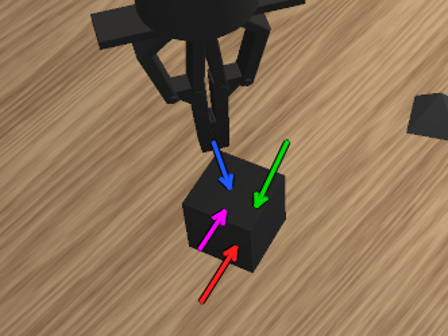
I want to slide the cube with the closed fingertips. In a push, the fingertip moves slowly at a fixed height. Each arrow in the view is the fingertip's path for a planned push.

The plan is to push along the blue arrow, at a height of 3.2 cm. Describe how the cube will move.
It slides along with almost no turn.
